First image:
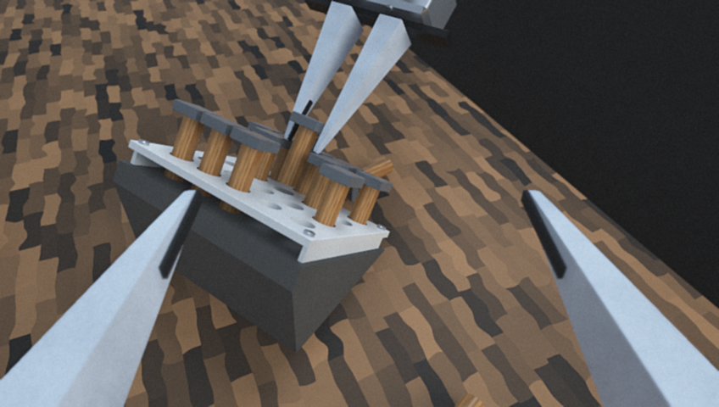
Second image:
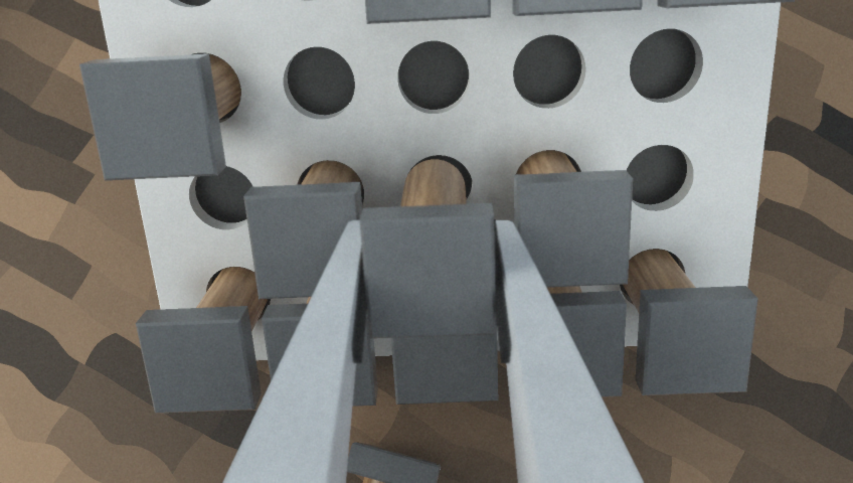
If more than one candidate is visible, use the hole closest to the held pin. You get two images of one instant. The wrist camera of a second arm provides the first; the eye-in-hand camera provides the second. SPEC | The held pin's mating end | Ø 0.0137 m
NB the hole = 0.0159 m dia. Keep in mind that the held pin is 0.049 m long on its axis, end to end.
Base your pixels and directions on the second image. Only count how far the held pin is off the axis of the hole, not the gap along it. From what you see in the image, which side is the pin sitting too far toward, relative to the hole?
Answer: The left
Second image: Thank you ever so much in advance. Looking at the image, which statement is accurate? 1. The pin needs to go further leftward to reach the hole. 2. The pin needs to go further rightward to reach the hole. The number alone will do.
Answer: 2
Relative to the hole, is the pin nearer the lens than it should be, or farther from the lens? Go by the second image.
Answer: Nearer
